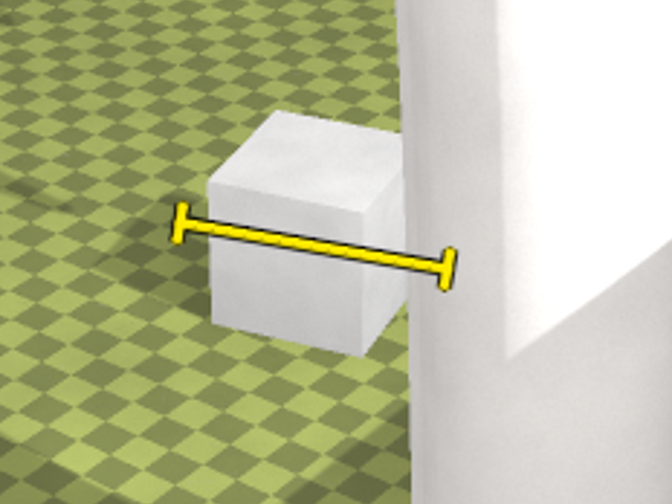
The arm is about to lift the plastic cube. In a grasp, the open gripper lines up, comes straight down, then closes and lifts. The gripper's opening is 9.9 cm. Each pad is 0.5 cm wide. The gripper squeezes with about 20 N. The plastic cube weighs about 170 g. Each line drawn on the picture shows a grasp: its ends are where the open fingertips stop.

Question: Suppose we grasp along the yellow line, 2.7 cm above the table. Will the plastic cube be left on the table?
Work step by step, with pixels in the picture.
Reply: Open fingertips: [180, 222] and [447, 269]
Way in: clear.
The fingers overlap it by 3.0 cm from their tips.
Width at the pads: 5.7 cm
Once gripped, the pads press on it head-on.
Weight: about 170 g
Center of mass: [318, 231], 0.8 cm horizontally from the middle of where it's gripped
The pads can hold that.
Answer: No.
